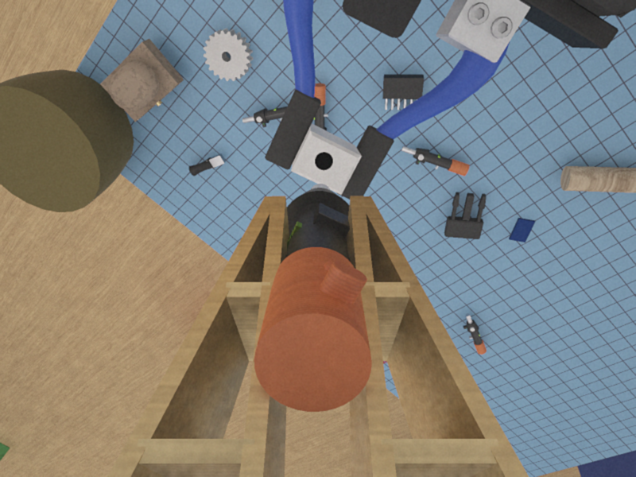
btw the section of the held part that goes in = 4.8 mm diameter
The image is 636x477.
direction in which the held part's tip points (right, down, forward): [0.02, -0.35, 0.94]
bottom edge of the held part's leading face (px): (320, 204)
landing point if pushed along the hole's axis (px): (316, 157)

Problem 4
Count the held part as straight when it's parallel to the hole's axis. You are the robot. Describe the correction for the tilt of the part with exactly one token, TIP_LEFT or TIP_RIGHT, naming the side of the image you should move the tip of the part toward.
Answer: TIP_LEFT
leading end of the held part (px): (320, 194)

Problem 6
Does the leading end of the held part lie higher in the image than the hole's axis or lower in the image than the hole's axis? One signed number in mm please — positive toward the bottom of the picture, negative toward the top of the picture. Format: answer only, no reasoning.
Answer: -1.3

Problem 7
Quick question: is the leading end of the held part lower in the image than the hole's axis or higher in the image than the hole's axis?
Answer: higher
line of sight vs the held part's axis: 14.9 degrees

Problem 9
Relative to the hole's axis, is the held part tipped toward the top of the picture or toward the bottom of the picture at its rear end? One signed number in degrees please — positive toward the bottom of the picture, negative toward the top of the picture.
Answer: -0.5
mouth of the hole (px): (323, 161)

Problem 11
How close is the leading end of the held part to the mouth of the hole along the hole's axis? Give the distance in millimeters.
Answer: Can't tell exactly from nearly end-on: about 35 to 50 mm. A side view would settle it.

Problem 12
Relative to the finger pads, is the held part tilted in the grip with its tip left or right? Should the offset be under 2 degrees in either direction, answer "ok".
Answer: ok
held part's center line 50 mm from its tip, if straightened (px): (333, 313)

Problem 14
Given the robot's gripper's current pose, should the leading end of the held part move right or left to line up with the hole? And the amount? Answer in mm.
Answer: right, 2.3 mm
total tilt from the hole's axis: 2.3 degrees
